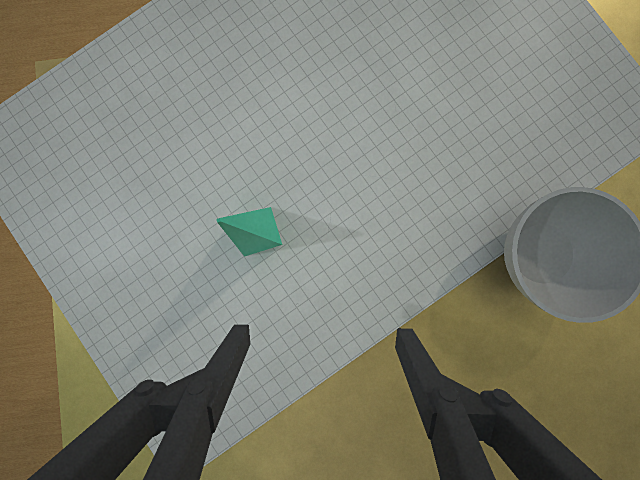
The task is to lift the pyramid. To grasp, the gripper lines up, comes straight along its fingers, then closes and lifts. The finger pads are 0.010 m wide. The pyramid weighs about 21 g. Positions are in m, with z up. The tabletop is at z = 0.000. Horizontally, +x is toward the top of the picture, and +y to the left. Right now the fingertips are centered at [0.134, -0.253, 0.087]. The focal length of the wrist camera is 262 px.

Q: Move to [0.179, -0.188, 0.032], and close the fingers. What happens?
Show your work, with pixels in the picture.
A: Open fingertips: [173, 234] and [268, 236]
Their height above the table: 0.032 m
Way in: clear.
The fingers overlap it by 0.017 m from their tips.
Width at the pads: 0.018 m
Once gripped, the pads press on it about 15° from head-on.
Weight: about 21 g
Center of mass: [250, 229]
The pads can hold that.
Answer: It's held firmly, and lifts cleanly.

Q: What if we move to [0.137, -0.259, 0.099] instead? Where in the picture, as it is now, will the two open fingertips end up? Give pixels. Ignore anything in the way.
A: [255, 338] and [420, 342]

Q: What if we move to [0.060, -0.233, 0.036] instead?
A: [238, 431] and [340, 434]
